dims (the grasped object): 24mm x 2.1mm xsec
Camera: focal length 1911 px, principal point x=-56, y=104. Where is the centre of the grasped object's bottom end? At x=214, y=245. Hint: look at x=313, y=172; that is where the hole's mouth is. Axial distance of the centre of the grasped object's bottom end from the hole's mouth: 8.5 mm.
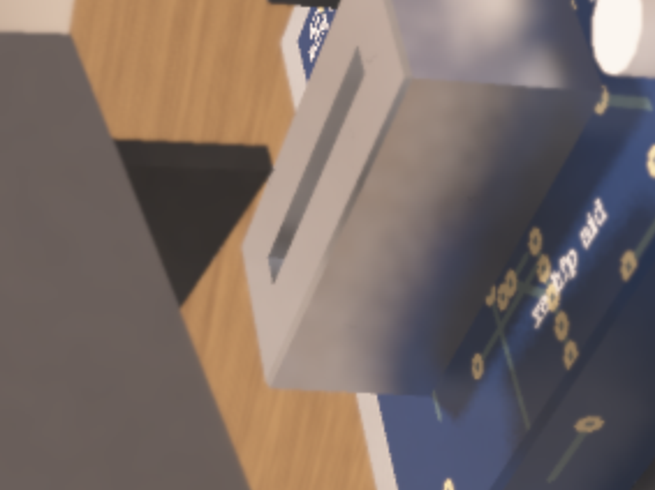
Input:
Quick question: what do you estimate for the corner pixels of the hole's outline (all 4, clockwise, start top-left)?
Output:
x=357, y=44, x=365, y=73, x=272, y=286, x=267, y=257

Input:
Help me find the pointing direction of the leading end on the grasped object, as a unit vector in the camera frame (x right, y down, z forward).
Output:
[0.97, 0.05, 0.22]

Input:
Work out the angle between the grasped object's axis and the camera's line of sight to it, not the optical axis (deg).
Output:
69°

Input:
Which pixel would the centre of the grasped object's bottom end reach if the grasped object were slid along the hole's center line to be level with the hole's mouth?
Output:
x=328, y=252

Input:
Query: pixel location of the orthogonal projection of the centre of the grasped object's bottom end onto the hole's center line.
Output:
x=203, y=164

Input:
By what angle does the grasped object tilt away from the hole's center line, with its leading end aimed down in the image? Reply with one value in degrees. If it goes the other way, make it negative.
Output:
-1

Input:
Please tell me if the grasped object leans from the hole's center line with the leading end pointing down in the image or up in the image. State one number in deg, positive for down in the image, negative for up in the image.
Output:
-1

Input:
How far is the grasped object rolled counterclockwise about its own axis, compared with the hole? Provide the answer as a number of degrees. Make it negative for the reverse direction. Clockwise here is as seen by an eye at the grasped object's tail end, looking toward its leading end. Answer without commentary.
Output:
-9

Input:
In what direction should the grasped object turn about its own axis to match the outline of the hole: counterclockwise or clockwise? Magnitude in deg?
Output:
Counterclockwise, 9°

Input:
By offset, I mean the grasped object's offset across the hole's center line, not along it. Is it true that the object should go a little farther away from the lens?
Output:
Yes

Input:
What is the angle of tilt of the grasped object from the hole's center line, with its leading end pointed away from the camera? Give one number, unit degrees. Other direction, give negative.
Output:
+6

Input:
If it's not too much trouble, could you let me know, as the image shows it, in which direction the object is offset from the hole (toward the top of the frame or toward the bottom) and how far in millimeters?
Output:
Toward the bottom of the frame, 6 mm
